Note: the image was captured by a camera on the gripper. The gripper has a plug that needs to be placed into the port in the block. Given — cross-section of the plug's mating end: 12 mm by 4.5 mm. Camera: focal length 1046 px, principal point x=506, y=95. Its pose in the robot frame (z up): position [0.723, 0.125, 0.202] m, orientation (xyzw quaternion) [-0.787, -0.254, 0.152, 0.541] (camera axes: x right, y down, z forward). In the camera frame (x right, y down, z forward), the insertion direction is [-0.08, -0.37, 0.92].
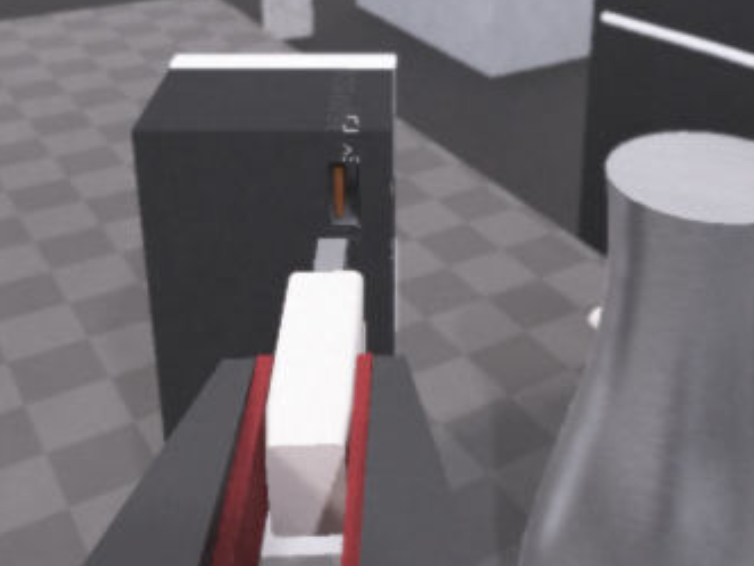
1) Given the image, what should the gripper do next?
Tilt the plug's rear end 2° to the near side, pivoting on its leading end. Then guide it straight in.
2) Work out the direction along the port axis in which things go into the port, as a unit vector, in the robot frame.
[-0.63, 0.77, 0.00]
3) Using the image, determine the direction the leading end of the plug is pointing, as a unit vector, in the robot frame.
[-0.63, 0.77, 0.04]
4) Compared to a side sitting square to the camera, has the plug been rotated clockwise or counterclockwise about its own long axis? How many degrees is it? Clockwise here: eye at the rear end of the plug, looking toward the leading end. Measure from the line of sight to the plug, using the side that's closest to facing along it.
Counterclockwise, 7°
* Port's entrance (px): x=343, y=194
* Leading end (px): x=333, y=271
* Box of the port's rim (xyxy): [329, 163, 357, 224]
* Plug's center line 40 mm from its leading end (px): x=311, y=455
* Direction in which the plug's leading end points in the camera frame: [-0.08, -0.41, 0.91]
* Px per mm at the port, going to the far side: 5.0
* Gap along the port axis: 25.9 mm
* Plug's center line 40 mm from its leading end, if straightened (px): x=311, y=444
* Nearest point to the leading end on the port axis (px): x=334, y=270
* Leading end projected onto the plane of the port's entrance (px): x=343, y=194
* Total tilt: 2°
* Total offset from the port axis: 0.1 mm
